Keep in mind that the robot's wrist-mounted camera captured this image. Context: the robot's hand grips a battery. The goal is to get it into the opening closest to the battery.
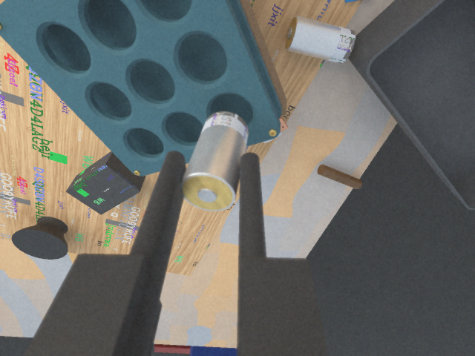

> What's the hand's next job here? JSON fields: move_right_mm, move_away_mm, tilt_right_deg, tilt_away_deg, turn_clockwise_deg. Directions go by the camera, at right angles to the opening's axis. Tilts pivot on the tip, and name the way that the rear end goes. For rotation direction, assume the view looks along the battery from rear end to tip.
{"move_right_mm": 0.0, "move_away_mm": 0.1, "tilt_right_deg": 0, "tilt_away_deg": 0, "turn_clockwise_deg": 0}
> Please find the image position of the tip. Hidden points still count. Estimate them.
(226, 130)
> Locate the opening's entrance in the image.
(230, 115)
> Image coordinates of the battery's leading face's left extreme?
(205, 123)
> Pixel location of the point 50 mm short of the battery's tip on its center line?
(207, 194)
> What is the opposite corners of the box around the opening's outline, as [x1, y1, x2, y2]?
[209, 95, 252, 133]
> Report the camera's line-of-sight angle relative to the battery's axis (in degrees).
37°
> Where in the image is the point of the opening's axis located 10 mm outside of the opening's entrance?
(228, 124)
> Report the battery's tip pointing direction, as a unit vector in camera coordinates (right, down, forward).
[0.15, -0.70, 0.69]
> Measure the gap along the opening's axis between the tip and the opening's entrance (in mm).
16.0 mm
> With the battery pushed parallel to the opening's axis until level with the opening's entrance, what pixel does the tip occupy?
(230, 115)
